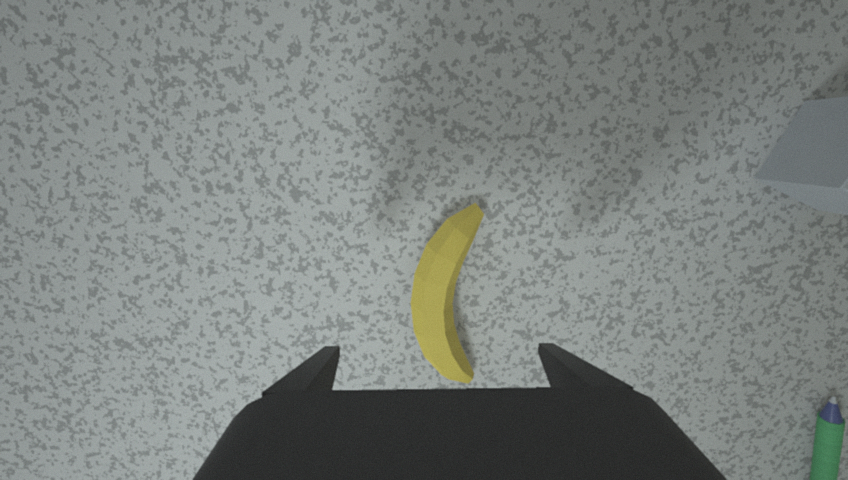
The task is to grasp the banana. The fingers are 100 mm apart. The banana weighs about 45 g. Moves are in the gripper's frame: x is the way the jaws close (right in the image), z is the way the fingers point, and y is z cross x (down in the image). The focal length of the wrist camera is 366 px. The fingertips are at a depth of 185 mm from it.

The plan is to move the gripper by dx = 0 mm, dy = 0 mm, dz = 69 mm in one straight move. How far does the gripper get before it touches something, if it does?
About 65 mm
